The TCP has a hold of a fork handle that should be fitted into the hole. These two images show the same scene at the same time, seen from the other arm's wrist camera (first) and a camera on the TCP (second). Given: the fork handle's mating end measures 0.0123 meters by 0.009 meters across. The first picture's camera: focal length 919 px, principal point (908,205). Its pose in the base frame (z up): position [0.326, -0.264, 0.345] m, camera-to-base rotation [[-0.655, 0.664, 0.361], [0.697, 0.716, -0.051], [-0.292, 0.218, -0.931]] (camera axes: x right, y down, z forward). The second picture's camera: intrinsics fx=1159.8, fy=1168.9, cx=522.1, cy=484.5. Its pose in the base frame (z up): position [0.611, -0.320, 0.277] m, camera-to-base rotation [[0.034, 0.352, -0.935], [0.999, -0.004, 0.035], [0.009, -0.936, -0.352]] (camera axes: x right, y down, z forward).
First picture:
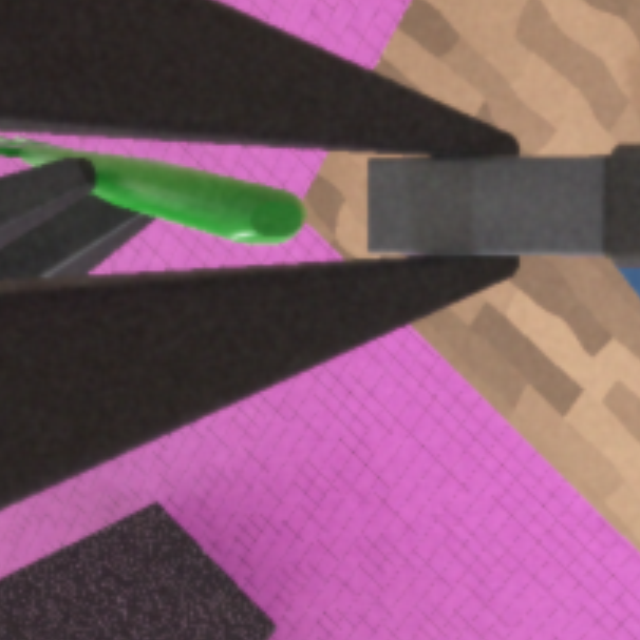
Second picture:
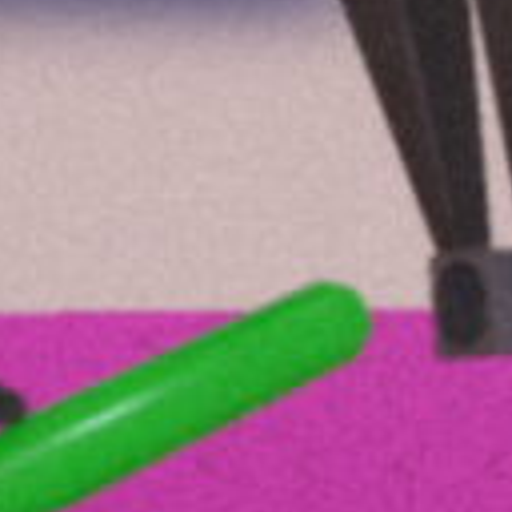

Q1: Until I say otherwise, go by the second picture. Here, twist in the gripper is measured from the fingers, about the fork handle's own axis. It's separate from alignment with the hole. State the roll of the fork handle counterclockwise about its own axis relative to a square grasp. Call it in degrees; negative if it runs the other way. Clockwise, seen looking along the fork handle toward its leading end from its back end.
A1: -3
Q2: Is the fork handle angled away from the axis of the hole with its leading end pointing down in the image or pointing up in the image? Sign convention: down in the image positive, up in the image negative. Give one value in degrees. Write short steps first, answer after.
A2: Leading end at (356,310)
50 mm back along its center line: (36,467)
If it were straight, that would be at (15,317)
The difference has a component of 153.7 px down in the image
At about 8.62 px/mm, that's 153.7 / 8.62 = 17.8 mm
Its back end leans asin(17.8 / 50) = 21° that way, so its leading end points up in the image
Final answer: -21
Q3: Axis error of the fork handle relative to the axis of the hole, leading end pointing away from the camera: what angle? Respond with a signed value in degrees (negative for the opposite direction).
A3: -7
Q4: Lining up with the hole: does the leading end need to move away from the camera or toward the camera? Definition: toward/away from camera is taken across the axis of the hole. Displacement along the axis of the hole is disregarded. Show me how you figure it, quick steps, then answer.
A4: The second picture: leading end at (356,310), hole at (461,305)
The first picture: leading end at (276,219), hole at (409,205)
Let g be the gap along the axis, d the offset away from the second picture's camera, and s the offset downward in the second picture
s ≈ 0.4 mm
In the second picture it looks 15.1 mm out along the axis: 0.71 g + 0.71 d = 15.1
In the first picture it looks 2.2 mm across the axis (down is positive): -1.0 d - 0.06 s = 2.2
Solving: g = 23.5 mm, d = -2.2 mm
Final answer: away
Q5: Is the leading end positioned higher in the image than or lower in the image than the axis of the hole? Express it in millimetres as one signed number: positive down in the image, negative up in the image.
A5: 0.4
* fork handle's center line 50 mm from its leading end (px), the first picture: (136,181)
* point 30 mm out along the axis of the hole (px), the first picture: (237,205)
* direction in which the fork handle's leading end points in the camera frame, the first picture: [0.86, 0.13, -0.50]
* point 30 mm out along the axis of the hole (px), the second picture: (311,308)
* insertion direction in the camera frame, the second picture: [0.67, -0.13, 0.73]
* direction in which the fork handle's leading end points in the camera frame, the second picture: [0.70, -0.46, 0.55]
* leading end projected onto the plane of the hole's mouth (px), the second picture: (470,307)
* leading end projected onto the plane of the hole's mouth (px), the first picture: (412,219)
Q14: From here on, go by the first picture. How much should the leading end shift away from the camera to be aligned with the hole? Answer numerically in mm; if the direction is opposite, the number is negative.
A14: -0.6
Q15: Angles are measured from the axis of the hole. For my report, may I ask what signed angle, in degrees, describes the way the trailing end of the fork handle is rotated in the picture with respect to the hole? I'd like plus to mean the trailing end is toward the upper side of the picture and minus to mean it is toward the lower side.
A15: +8°
